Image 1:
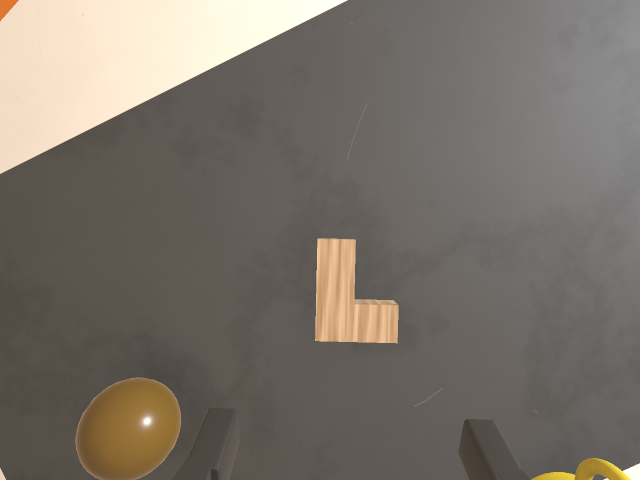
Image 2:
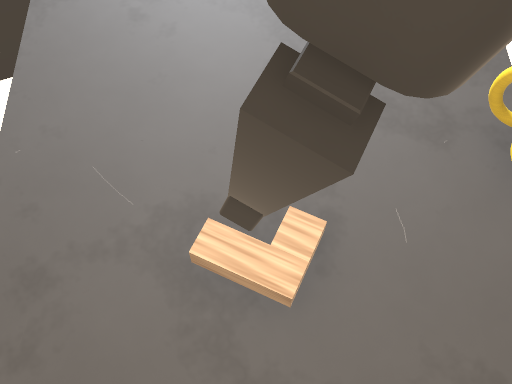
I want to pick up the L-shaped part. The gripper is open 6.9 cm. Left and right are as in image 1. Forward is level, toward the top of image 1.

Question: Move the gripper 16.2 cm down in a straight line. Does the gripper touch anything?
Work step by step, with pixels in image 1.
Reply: Path of the gripper's tip: [349, 431] to [335, 311]
Height above the table: 17.7 cm to 1.5 cm
After 15.6 cm, a finger hits the L-shaped part at [392, 324].
Answer: Yes
